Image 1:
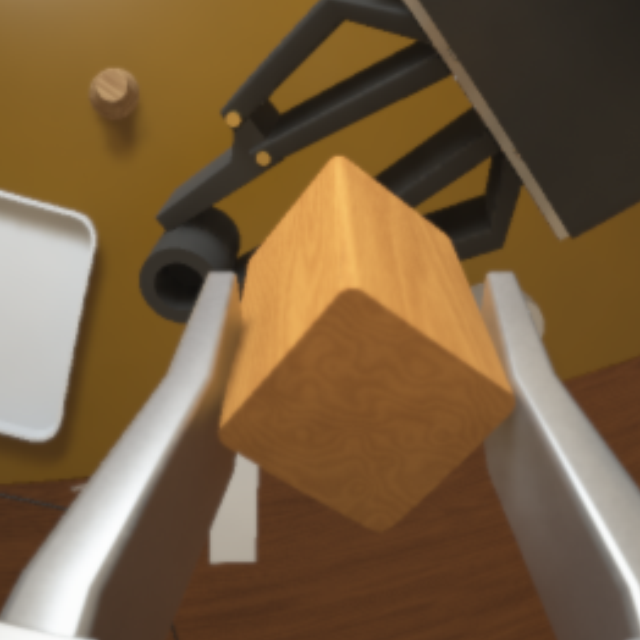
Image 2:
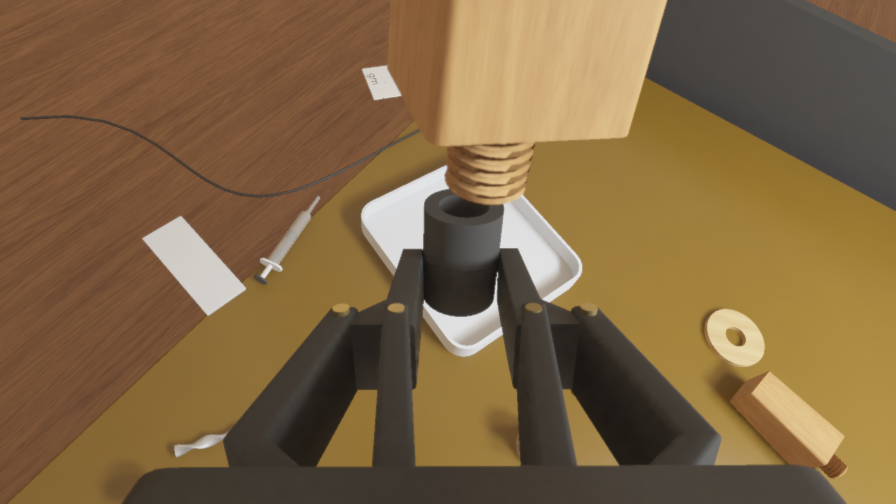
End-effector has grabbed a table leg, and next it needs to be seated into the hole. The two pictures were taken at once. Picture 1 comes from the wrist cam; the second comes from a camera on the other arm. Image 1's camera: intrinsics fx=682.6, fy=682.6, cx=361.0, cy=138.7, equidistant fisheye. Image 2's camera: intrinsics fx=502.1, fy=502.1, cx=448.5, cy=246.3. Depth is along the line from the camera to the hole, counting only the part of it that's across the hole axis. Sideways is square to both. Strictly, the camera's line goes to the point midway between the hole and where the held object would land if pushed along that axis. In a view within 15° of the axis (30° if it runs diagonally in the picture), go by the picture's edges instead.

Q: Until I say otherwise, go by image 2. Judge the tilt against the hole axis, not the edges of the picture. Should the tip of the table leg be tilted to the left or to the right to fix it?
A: The tip should be tilted to the right.
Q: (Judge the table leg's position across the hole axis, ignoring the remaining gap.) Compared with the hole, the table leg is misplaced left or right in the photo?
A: Right
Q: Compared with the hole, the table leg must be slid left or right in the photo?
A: Left
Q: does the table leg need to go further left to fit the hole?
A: yes
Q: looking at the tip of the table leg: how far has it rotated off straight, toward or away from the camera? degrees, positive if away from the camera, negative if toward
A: +5.4°
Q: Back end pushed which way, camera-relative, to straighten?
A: Away from the camera.
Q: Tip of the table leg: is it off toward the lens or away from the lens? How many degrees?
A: Away from the lens, 5.4°
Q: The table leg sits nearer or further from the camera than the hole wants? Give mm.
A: Nearer, 66.4 mm.
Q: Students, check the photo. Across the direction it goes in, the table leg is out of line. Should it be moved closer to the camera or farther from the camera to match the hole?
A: Farther
